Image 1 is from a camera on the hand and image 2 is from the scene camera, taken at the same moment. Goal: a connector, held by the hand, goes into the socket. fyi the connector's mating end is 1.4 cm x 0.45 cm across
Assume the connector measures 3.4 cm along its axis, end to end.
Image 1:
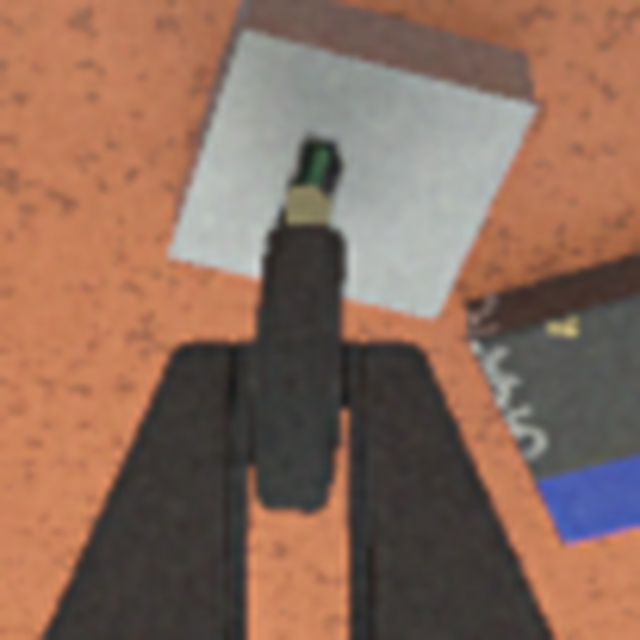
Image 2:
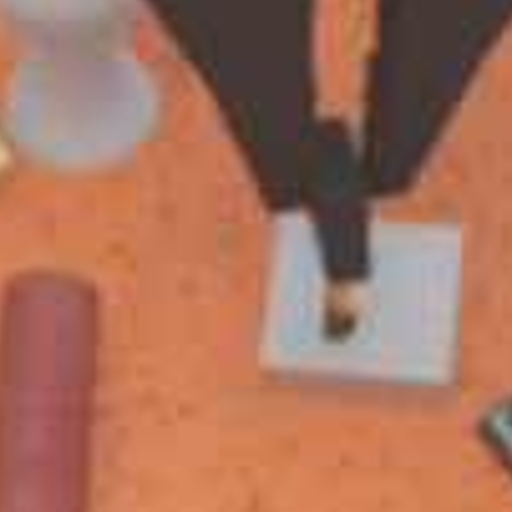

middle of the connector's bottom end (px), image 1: (309, 240)
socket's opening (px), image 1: (310, 193)
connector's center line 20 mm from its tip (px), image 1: (300, 359)
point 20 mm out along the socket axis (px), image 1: (308, 317)
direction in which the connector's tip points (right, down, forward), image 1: [0.05, -0.57, 0.82]
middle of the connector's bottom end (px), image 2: (343, 281)
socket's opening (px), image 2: (342, 306)
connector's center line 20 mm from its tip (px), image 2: (338, 204)
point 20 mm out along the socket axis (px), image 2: (343, 239)
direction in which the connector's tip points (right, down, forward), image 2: [0.11, 0.58, 0.81]
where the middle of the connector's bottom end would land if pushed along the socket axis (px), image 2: (342, 306)
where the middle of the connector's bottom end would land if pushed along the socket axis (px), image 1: (310, 194)
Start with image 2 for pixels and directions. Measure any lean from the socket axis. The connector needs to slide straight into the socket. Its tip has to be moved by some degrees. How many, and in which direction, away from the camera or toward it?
5 degrees, away from the camera.
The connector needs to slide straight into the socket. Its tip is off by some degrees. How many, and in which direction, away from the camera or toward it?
5 degrees, toward the camera.
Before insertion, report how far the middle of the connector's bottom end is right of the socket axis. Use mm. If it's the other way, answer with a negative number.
0
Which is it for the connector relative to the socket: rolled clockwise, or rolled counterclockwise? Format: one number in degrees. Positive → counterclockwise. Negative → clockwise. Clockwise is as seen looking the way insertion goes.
17
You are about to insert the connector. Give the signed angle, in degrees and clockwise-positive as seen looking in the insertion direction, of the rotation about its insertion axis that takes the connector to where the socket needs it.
+17°
